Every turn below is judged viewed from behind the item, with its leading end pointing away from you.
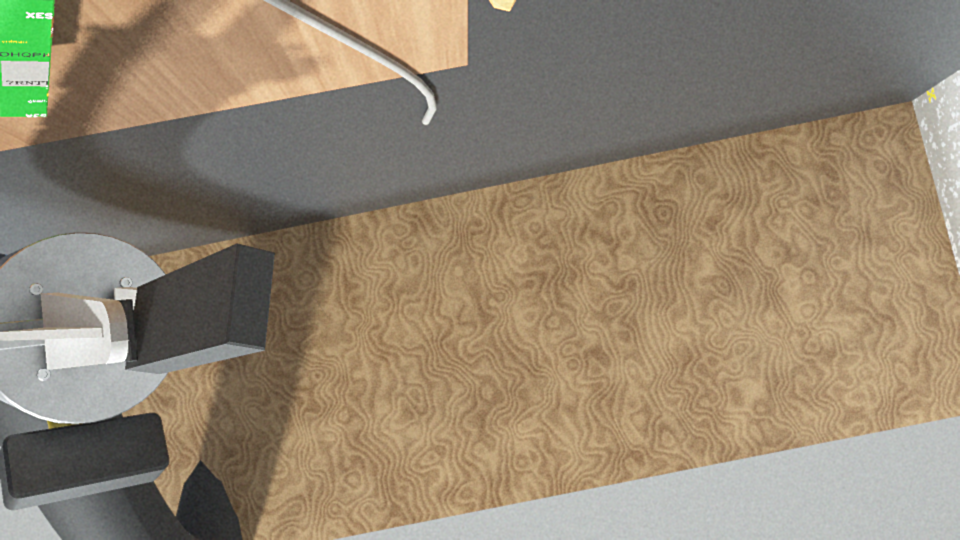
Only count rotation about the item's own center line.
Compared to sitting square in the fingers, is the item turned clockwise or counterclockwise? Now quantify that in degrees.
counterclockwise, 15.1°
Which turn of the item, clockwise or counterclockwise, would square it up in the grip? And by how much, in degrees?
clockwise, 15.1°
